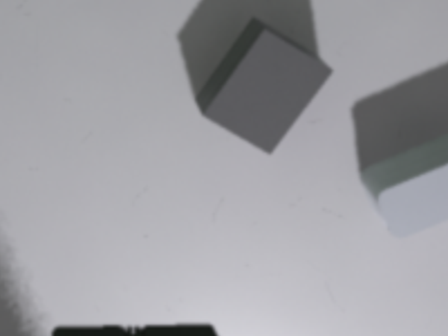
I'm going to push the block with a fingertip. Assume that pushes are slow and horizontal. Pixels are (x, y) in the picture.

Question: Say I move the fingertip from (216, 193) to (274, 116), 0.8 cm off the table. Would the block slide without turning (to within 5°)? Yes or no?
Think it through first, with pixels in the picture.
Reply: In the picture, it goes mostly up.
The center of mass is at (261, 85).
The push's line passes right of the center of mass.
Pushing up, right of the center of mass, turns it counterclockwise.
Answer: No
